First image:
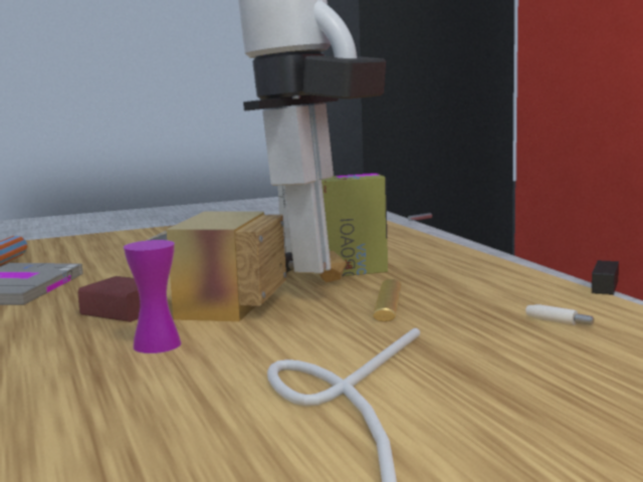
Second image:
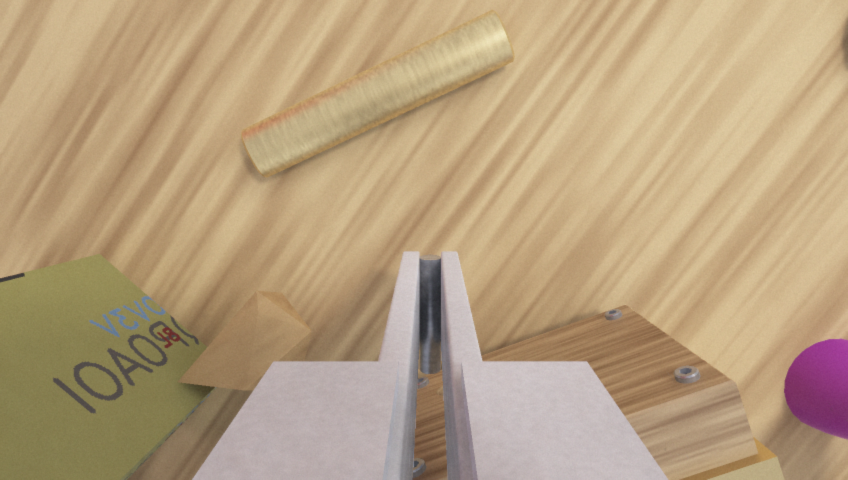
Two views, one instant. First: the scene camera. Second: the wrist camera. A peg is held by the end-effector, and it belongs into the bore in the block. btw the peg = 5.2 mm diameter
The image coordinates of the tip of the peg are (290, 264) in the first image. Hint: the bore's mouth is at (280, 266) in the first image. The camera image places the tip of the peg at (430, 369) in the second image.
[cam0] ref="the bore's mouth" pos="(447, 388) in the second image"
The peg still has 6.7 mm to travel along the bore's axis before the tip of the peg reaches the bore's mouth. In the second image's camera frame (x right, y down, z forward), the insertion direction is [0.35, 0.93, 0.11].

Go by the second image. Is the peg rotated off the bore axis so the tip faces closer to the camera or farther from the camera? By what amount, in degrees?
Farther, 8 deg
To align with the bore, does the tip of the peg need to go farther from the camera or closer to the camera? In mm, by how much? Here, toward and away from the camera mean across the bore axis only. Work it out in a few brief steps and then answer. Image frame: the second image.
The second image: tip at (430, 369), bore at (447, 388)
The first image: tip at (290, 264), bore at (280, 266)
Let g be the gap along the axis, d the offset away from the second image's camera, and s the offset to the right in the second image
s ≈ -2.2 mm
In the second image it looks 5.8 mm out along the axis: 0.91 g + 0.41 d = 5.8
In the first image it looks -1.6 mm across the axis (down is positive): 0.92 d + 0.38 s = -1.6
Solving: g = 6.7 mm, d = -0.8 mm
Final answer: Farther, 0.8 mm
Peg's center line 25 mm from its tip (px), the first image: (320, 265)
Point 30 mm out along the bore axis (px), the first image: (322, 267)
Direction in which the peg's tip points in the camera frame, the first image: [-0.83, 0.00, 0.55]
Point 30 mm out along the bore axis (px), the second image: (404, 277)
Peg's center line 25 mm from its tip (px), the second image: (430, 270)
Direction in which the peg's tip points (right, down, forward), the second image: [0.00, 0.98, 0.20]
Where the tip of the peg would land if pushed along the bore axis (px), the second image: (439, 393)
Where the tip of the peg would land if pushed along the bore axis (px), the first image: (281, 264)
